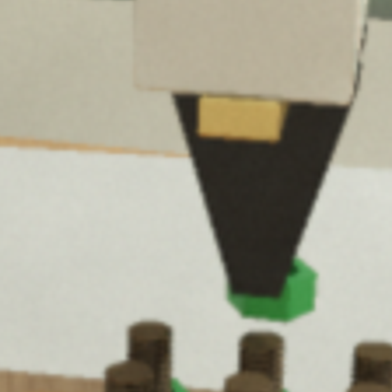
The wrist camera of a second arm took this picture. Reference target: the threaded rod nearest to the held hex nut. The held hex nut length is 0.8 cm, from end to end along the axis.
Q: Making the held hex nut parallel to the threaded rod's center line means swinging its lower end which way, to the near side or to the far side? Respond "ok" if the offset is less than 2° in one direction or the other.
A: ok

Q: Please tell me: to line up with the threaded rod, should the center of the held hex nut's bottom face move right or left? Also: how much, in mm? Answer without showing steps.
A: 1.2 mm left

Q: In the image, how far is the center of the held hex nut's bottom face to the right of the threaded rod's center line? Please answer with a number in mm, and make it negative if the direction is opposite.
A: 1.2

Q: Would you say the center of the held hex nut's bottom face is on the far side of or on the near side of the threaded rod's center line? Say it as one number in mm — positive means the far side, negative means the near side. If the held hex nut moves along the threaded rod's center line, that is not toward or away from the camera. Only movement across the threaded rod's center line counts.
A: 2.6
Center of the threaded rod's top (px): (262, 339)
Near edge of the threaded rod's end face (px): (261, 348)
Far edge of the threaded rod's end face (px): (262, 329)
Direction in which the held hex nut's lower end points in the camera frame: [-0.07, 0.92, 0.38]
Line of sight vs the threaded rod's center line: 66°
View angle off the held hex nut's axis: 68°
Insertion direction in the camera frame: [-0.03, 0.92, 0.38]
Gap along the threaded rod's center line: 6.2 mm
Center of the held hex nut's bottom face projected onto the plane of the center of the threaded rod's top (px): (268, 334)
